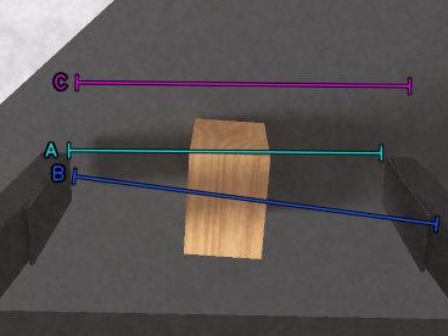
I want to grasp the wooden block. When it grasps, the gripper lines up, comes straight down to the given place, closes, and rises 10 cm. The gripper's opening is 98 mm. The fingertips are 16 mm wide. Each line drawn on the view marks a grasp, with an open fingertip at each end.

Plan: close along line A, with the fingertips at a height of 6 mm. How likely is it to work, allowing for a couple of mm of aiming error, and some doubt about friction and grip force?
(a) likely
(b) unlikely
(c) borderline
a
